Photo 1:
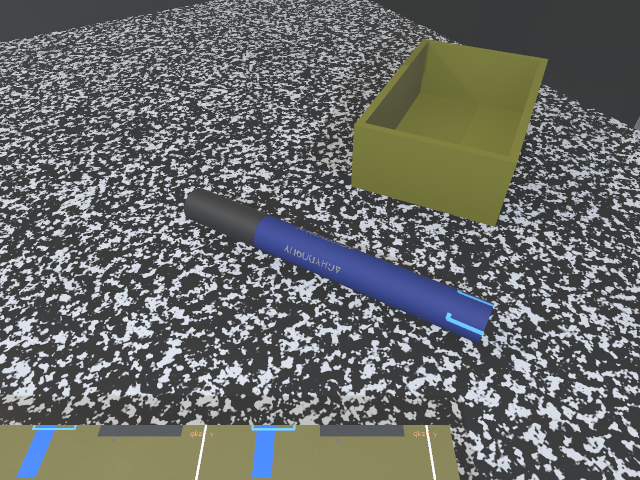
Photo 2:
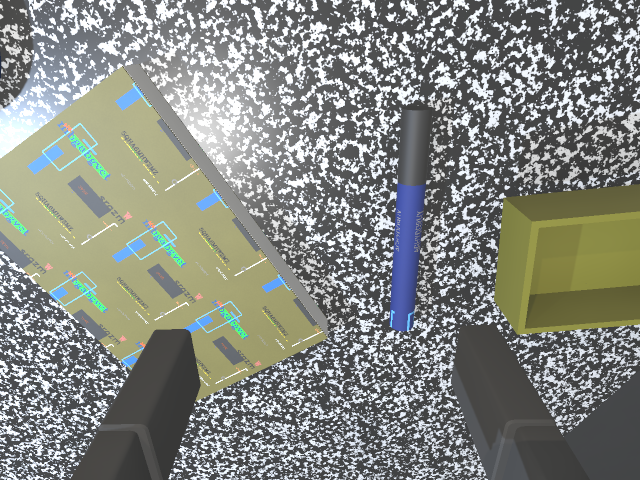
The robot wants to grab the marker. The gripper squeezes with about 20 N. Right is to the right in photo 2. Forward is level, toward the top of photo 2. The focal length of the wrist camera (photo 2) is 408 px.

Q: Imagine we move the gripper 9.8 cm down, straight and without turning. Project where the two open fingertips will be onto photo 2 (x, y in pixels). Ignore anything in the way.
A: [247, 228] and [399, 226]

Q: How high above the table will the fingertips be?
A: 3.5 cm

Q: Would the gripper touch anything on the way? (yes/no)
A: no

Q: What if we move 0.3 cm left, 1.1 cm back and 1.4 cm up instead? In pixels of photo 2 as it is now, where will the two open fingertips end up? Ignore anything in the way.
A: [179, 423] and [454, 420]

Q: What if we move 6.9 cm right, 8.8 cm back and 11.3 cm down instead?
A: [367, 341] and [490, 340]
